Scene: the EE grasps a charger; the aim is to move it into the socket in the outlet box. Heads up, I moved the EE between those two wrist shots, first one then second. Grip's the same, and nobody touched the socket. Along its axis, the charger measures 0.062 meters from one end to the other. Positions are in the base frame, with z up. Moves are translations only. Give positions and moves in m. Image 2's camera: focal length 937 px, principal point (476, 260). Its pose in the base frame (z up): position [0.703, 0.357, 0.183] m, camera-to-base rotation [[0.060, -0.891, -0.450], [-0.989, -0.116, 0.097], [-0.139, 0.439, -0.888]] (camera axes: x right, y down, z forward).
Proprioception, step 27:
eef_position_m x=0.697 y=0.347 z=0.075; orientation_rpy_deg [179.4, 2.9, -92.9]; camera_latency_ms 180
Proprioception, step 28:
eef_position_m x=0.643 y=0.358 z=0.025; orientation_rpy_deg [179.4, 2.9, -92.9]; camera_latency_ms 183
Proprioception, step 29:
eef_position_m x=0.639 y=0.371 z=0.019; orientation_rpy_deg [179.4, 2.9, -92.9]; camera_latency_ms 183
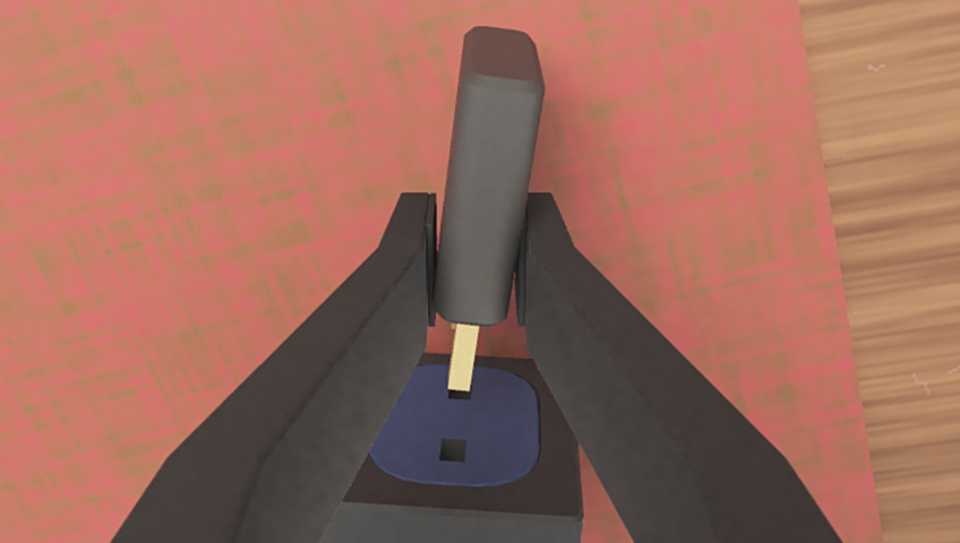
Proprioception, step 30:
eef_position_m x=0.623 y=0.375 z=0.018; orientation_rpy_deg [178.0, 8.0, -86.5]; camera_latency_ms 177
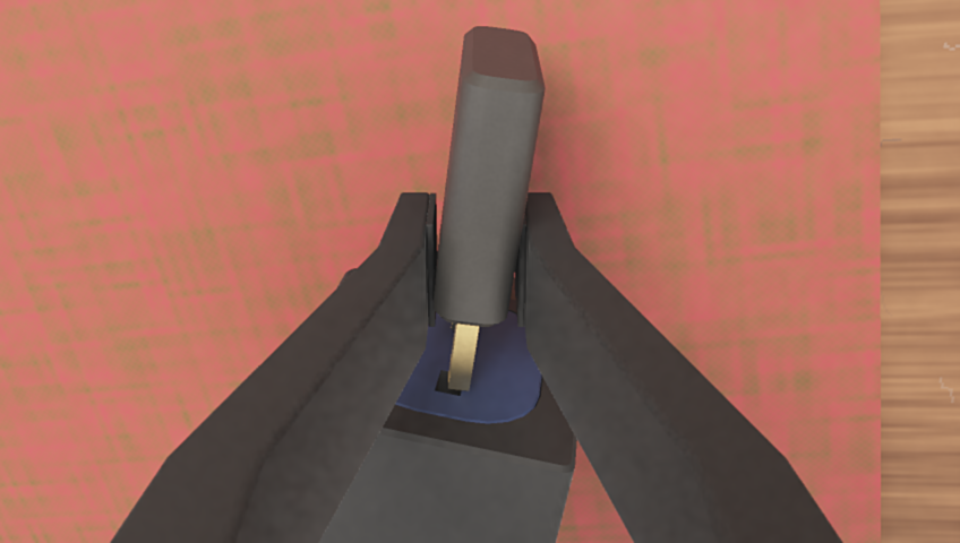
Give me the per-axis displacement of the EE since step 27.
x=-0.074 y=0.028 z=-0.057
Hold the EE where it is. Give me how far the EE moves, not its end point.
x=0.000 y=0.000 z=0.000
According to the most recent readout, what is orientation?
[178.0, 8.0, -86.5]
